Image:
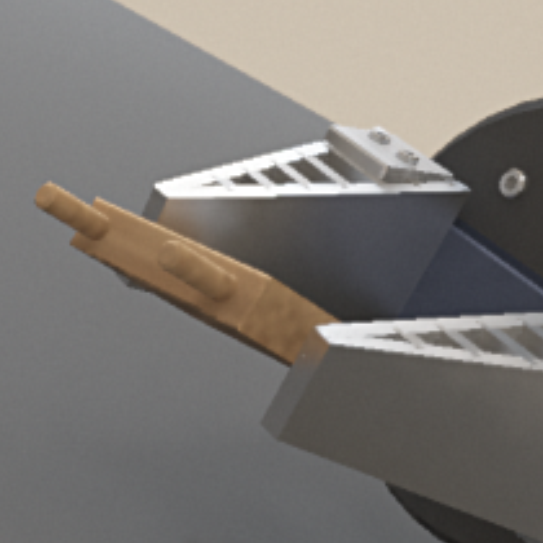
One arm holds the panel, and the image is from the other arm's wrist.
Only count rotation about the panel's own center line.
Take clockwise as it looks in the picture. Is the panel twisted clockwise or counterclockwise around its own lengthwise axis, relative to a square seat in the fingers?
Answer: Counterclockwise
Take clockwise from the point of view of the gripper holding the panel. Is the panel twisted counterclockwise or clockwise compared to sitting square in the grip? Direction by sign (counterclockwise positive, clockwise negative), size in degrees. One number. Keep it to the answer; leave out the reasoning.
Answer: -13
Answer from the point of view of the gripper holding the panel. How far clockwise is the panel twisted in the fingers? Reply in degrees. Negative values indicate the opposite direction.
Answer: 13
